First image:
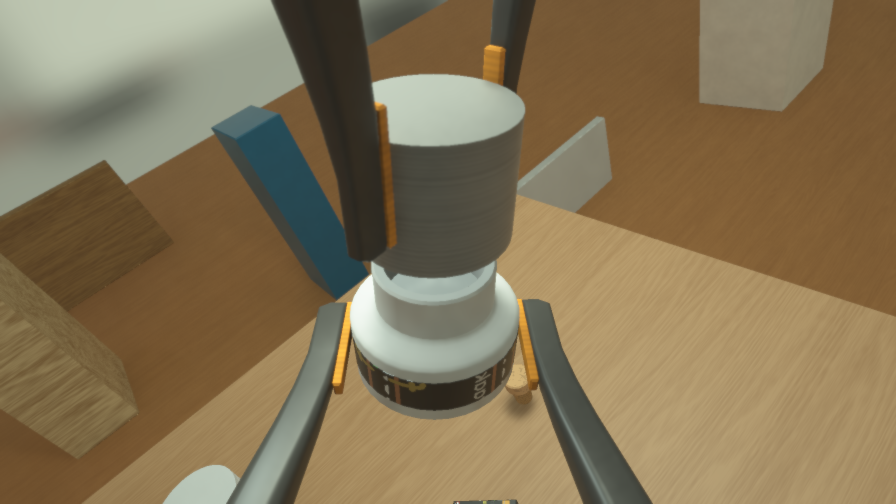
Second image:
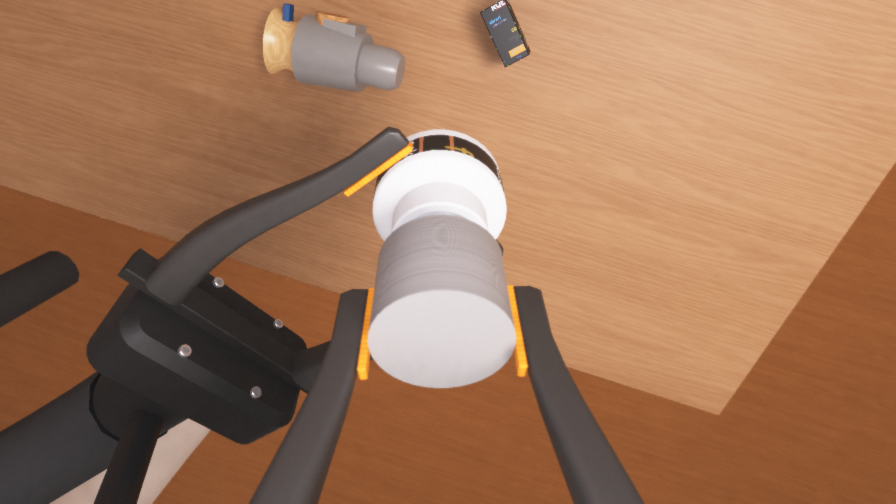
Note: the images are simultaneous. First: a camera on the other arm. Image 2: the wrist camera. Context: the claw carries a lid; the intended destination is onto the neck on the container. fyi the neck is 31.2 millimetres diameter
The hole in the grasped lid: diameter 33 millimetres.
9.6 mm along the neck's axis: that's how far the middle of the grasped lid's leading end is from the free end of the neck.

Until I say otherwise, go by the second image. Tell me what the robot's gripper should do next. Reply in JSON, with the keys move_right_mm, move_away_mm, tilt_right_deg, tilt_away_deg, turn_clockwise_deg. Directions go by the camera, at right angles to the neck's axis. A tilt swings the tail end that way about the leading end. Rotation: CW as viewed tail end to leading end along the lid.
{"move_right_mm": 0.0, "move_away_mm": 0.0, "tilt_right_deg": 0, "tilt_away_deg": 0, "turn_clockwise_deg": 0}
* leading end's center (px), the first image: (433, 227)
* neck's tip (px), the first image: (434, 259)
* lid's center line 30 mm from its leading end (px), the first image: (431, 105)
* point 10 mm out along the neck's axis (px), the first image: (433, 226)
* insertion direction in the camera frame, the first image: [0.00, 0.79, 0.61]
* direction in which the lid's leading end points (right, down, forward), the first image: [0.00, 0.79, 0.61]
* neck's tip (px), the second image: (440, 244)
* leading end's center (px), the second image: (440, 264)
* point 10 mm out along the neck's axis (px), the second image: (440, 265)
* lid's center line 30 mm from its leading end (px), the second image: (441, 343)
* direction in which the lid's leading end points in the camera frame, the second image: [-0.02, -0.63, 0.78]
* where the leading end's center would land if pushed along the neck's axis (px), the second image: (440, 244)
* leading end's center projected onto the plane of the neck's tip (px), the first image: (434, 259)
